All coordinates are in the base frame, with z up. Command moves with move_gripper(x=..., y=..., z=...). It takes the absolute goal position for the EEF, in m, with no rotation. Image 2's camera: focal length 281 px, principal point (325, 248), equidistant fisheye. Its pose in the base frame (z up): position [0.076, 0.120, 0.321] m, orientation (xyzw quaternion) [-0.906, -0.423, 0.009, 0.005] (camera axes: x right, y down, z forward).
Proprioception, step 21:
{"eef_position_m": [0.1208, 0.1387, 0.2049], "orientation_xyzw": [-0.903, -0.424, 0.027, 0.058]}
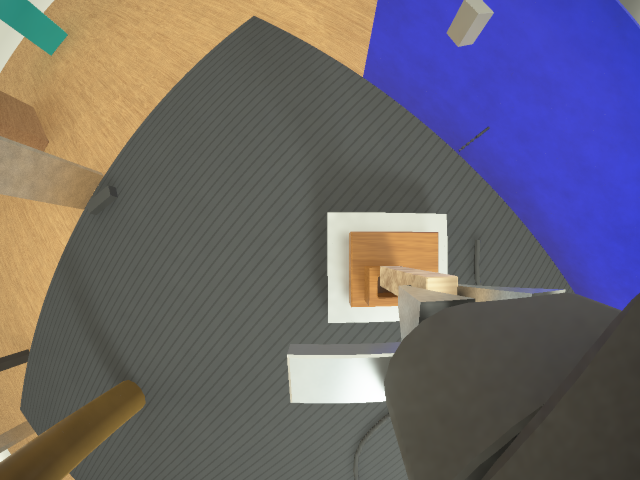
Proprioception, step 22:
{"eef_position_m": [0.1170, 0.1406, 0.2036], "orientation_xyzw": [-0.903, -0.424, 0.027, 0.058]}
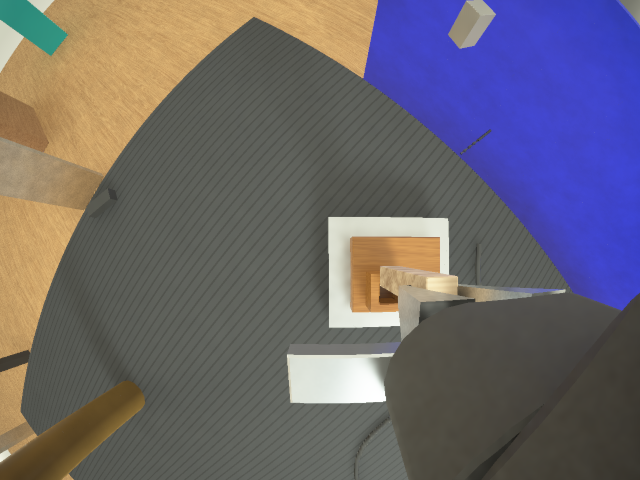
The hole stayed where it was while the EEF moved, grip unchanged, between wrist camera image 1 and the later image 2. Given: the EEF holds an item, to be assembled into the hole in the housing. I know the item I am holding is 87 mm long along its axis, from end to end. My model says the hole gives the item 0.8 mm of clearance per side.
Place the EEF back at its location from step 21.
move_gripper(x=0.1208, y=0.1387, z=0.2049)
